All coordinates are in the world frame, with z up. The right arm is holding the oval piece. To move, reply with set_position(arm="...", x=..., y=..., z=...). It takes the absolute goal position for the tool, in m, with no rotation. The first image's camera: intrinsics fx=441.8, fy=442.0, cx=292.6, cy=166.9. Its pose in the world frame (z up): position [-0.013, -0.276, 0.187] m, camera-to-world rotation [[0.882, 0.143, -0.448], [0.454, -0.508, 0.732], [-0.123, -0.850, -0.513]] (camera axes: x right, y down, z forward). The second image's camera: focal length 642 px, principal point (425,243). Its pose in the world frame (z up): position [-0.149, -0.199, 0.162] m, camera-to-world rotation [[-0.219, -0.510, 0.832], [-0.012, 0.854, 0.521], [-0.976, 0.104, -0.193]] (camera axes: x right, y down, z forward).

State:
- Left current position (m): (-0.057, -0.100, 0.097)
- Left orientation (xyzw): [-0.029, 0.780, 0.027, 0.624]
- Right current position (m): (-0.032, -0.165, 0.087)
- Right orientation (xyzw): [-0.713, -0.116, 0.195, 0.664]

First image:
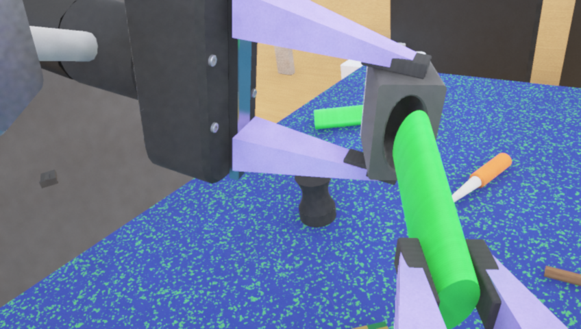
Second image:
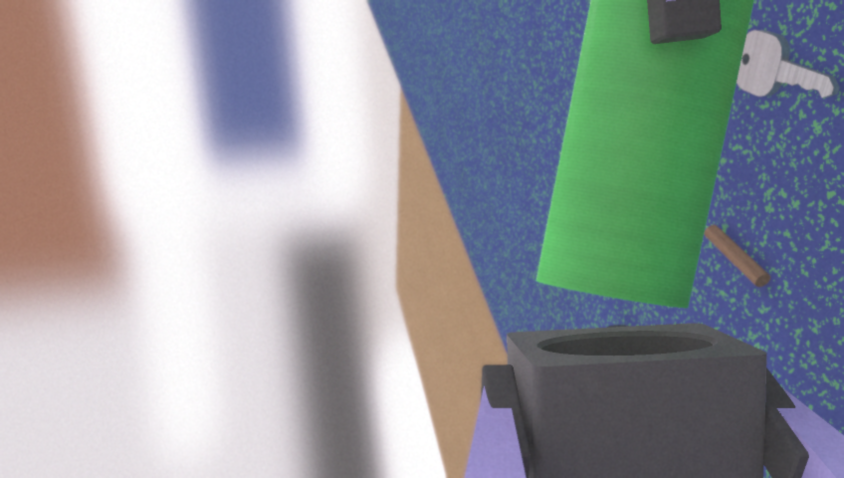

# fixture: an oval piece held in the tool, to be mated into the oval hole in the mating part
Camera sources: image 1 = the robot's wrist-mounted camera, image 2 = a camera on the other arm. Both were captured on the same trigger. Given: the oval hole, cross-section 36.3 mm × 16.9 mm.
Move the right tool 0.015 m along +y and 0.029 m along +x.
set_position(arm="right", x=-0.003, y=-0.150, z=0.087)
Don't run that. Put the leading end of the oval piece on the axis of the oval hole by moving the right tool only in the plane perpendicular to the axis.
set_position(arm="right", x=-0.033, y=-0.165, z=0.084)
